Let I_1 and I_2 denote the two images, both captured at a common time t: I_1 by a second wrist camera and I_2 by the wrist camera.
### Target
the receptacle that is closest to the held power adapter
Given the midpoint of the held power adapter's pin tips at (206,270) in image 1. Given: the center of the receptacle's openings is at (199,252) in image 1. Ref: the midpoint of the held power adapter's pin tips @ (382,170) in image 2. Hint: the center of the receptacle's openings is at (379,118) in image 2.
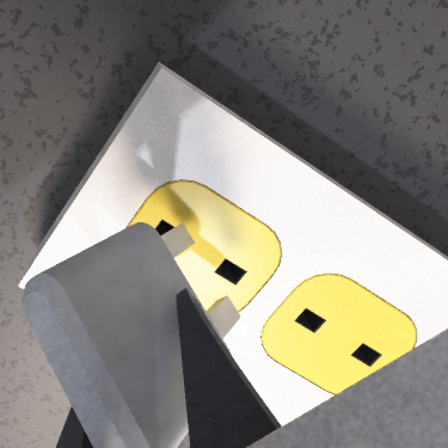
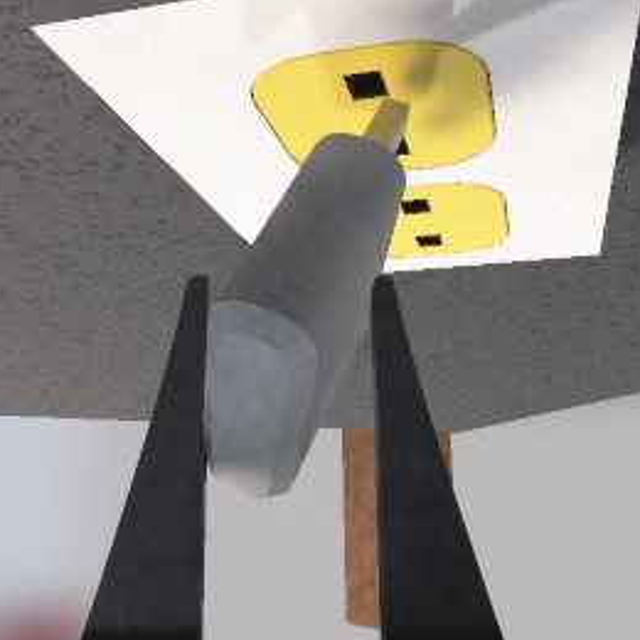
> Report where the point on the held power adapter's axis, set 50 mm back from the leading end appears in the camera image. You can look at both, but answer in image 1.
(79,380)
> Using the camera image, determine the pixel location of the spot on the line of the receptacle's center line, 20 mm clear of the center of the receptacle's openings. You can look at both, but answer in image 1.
(209,293)
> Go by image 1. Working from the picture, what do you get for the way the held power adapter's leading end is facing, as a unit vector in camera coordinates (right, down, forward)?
[0.58, -0.19, 0.79]
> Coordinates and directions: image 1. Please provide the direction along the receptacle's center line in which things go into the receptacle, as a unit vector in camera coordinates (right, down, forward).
[0.03, -0.29, 0.96]
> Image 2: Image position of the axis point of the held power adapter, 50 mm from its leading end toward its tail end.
(248,418)
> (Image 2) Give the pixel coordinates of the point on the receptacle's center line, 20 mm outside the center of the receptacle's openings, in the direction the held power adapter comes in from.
(384,238)
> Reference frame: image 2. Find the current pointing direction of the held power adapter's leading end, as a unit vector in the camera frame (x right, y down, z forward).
[0.39, -0.67, 0.63]
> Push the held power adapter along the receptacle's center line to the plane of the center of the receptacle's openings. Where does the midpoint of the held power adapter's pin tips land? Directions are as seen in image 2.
(380,121)
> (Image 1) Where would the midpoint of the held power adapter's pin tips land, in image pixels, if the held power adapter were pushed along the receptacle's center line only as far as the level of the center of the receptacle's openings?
(202,255)
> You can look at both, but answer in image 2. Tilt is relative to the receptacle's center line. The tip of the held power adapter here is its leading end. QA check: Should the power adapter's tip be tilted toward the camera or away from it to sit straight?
The tip should be tilted 28° toward the camera.
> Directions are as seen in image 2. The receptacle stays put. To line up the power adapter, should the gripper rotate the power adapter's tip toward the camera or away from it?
Rotate the tip 28° toward the camera.
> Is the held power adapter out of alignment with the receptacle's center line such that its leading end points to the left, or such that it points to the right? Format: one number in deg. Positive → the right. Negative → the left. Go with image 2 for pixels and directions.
20
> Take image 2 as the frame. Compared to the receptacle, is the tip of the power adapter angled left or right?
Right.
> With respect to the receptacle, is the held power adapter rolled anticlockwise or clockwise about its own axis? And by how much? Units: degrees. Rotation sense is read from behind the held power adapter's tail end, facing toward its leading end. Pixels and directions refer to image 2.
Clockwise, 16 deg
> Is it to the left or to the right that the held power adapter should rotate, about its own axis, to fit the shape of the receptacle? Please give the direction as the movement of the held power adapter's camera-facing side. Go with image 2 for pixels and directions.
Left
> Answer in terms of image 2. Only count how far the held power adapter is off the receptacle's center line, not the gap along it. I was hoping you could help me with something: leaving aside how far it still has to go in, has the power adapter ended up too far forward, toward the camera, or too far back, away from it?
back
